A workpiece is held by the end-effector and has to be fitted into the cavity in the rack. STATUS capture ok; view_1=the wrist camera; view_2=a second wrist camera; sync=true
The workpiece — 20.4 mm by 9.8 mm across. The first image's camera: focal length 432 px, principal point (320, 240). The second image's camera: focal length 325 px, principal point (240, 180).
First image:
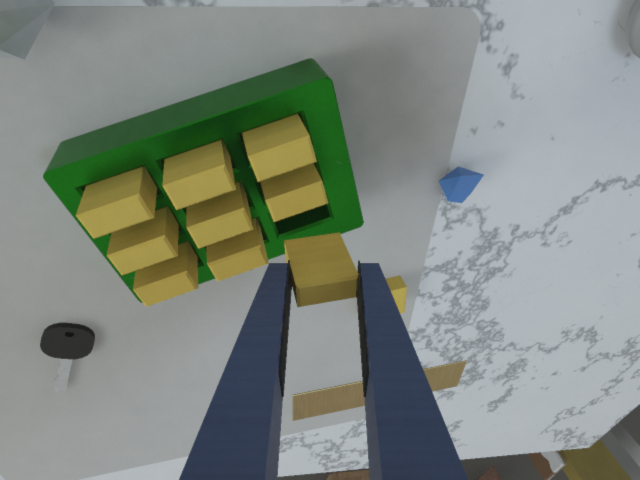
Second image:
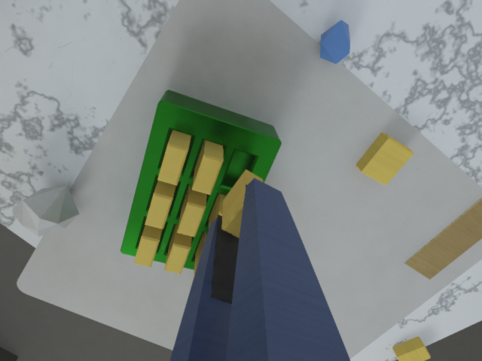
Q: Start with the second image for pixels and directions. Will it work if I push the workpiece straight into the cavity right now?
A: No. Swing the workpiece's back end 2.4° to the right, pivoting on its leading end. Twist it 13.1° anticlockwise, as seen from its back end. Move the workpiece 1 mm to the left. Then slide it straight in.
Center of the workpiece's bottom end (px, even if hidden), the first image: (312, 245)
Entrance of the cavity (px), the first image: (301, 216)
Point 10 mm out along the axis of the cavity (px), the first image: (307, 230)
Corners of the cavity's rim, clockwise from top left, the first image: (270, 214), (324, 195), (331, 218), (279, 236)
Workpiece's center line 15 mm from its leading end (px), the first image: (320, 271)
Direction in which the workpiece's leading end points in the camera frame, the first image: [-0.21, -0.57, 0.79]
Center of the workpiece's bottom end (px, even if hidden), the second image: (242, 188)
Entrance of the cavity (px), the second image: (238, 171)
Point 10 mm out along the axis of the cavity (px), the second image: (239, 180)
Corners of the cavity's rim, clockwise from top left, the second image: (235, 150), (256, 157), (241, 191), (221, 185)
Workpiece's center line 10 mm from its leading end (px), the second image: (243, 199)
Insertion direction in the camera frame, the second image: [-0.06, -0.47, 0.88]
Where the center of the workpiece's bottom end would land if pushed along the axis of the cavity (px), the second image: (240, 172)
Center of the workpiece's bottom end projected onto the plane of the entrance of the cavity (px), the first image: (301, 218)
